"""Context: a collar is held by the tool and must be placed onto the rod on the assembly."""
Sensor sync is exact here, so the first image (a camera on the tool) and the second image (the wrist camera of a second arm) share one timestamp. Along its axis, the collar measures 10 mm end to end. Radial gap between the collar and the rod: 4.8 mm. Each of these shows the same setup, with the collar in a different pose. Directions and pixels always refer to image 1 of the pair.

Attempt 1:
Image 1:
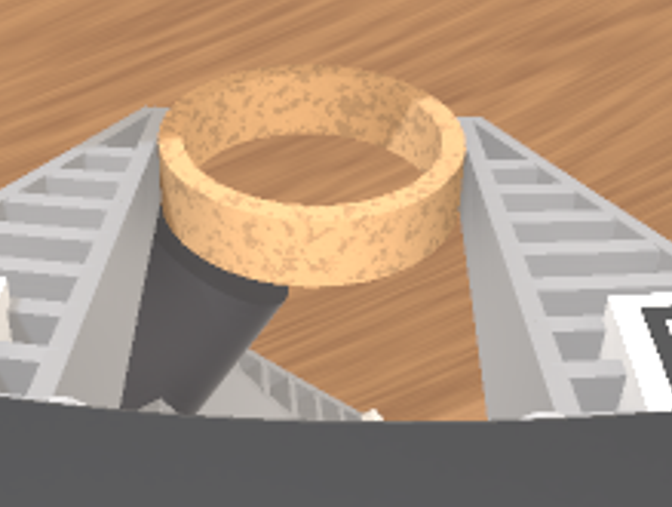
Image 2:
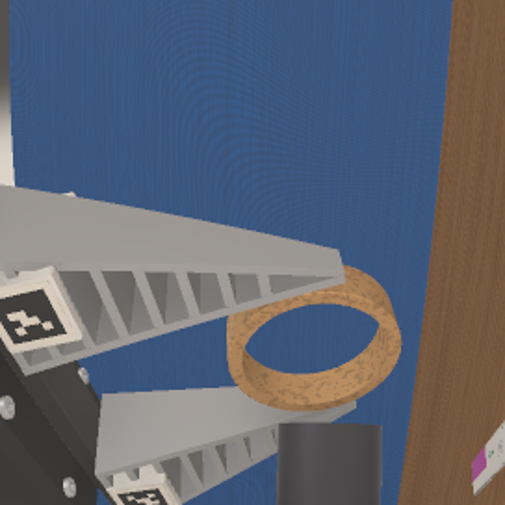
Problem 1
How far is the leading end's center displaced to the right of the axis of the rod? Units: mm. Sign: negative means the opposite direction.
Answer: 6.4
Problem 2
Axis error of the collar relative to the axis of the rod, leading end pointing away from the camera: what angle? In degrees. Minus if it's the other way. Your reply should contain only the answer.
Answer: 21
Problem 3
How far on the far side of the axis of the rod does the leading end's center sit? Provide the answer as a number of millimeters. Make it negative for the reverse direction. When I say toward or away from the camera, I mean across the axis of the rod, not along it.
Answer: -1.8
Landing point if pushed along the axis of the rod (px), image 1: (250, 277)

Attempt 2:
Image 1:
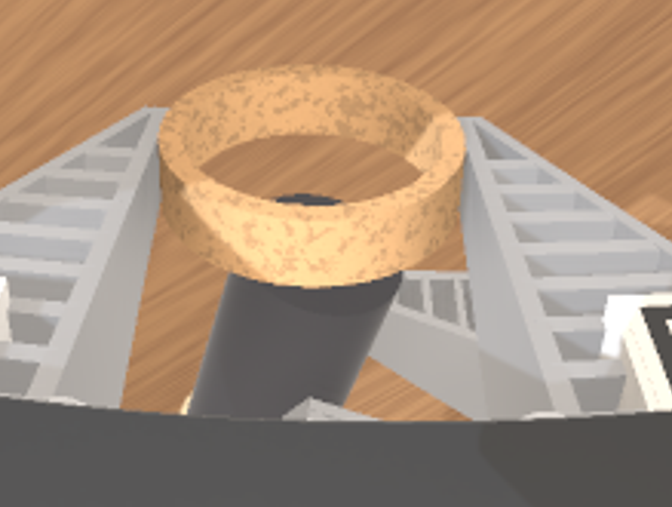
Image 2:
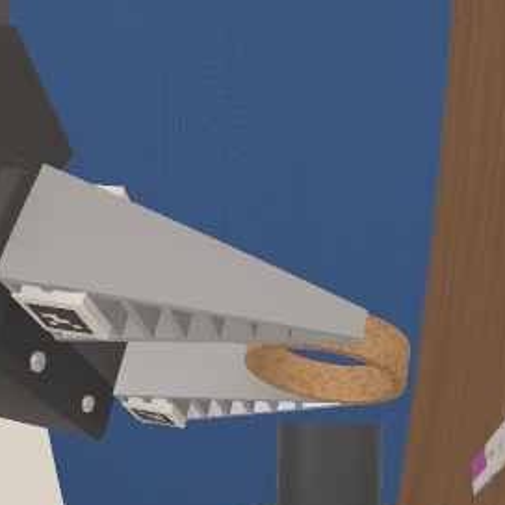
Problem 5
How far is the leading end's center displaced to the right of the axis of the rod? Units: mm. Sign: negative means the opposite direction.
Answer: -4.3
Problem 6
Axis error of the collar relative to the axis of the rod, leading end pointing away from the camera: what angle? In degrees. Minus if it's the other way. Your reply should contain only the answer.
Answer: -6
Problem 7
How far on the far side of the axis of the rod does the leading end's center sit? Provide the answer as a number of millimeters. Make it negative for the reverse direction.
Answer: -2.8
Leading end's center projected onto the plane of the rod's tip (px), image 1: (289, 254)

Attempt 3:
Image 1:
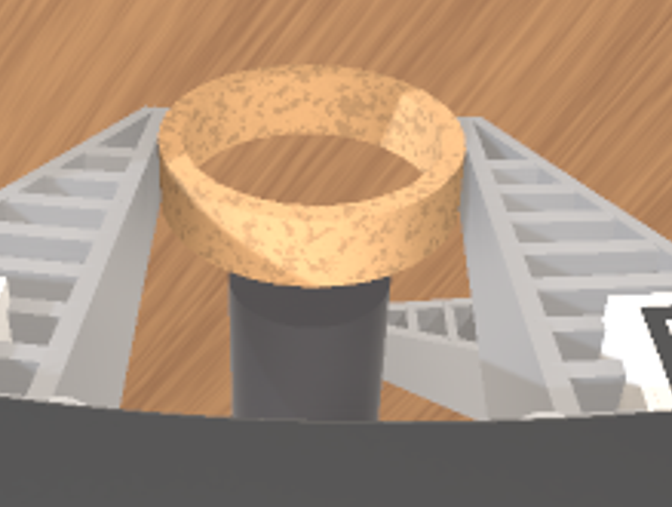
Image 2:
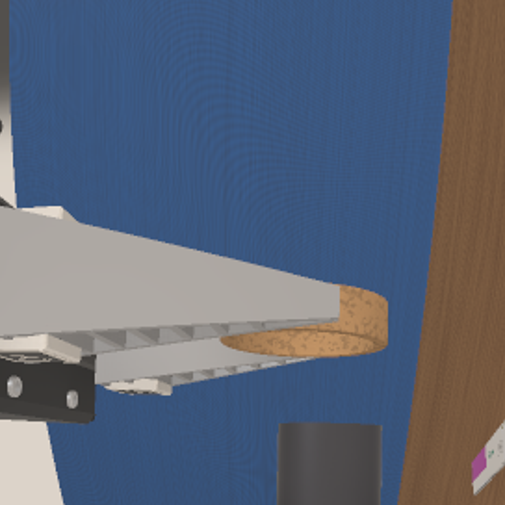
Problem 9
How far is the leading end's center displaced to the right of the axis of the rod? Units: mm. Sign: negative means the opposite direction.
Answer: -0.3
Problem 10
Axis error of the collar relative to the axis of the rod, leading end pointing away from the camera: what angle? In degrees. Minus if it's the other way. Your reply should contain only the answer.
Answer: 0
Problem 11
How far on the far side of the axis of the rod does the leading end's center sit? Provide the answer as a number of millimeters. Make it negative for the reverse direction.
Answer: -6.8
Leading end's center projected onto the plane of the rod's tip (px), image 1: (307, 303)
